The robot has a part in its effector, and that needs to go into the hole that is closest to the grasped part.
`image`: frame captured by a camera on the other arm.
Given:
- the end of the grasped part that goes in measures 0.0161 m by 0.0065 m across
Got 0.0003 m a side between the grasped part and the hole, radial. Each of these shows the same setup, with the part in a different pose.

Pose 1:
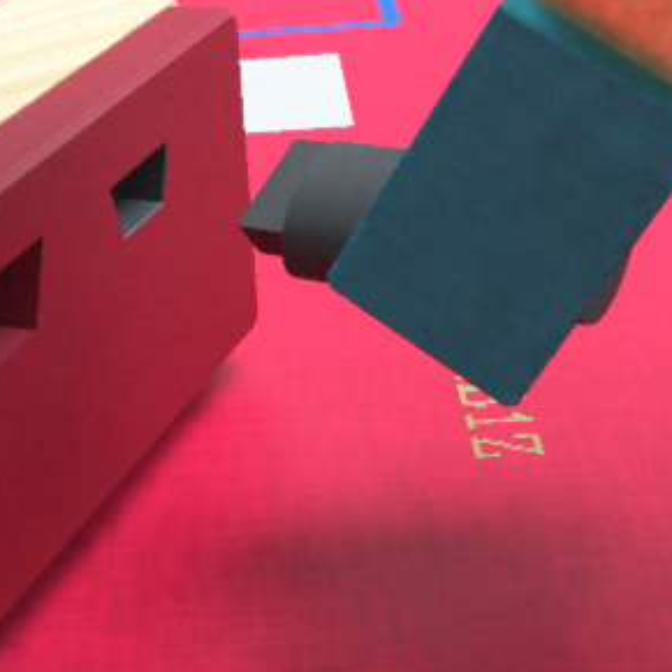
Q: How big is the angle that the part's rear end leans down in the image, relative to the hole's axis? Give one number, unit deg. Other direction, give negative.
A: 3
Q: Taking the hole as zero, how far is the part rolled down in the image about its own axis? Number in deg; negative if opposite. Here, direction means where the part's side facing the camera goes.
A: 19
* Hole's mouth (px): (142, 192)
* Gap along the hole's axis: 16.5 mm

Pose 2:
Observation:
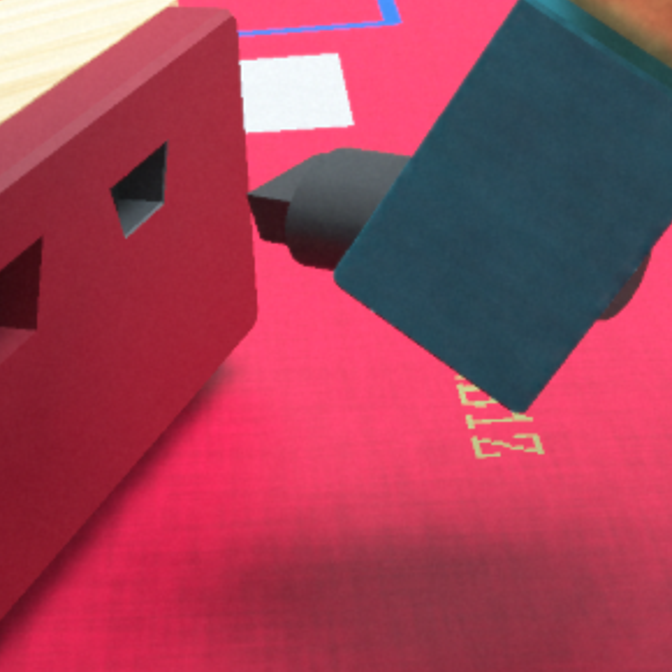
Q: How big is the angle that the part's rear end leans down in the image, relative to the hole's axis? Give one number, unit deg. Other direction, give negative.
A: 4
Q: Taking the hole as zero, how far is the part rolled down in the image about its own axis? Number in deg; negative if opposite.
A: -2
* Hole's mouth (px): (142, 192)
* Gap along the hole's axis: 19.0 mm
